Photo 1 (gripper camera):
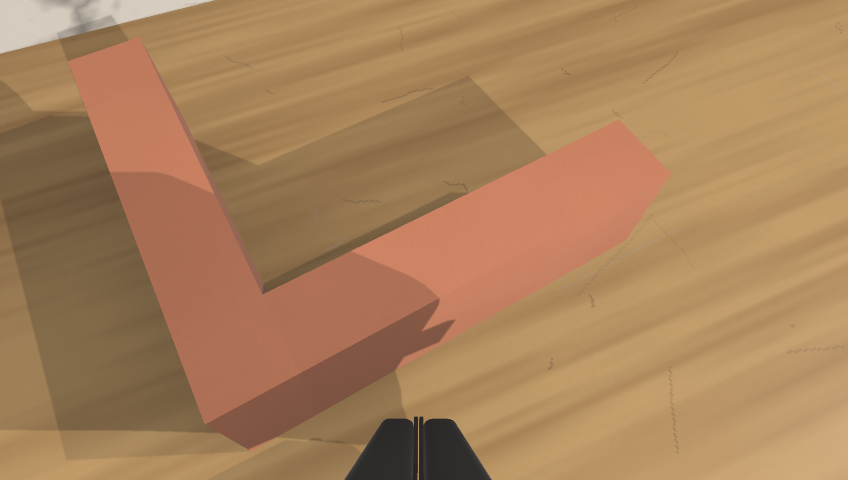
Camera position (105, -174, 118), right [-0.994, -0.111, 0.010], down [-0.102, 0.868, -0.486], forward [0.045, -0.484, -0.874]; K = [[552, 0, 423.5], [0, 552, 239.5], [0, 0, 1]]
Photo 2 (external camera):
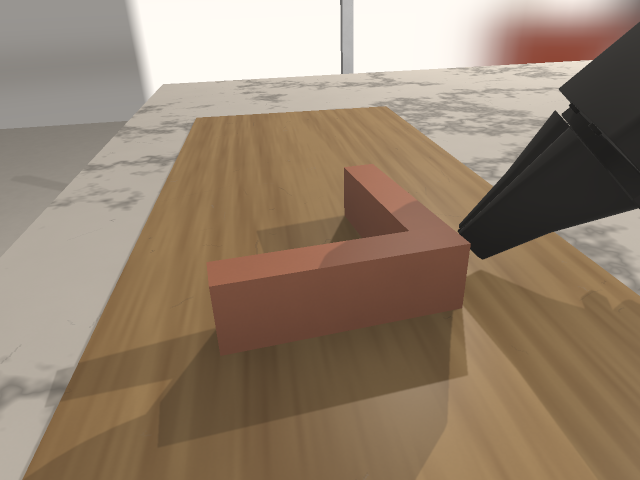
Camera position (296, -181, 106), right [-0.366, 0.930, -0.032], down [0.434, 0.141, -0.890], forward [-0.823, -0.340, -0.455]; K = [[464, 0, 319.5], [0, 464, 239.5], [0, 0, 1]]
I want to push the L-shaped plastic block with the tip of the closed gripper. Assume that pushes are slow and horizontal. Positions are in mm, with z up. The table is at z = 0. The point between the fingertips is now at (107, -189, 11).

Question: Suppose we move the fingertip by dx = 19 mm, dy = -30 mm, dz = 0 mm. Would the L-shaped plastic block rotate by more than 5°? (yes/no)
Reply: no
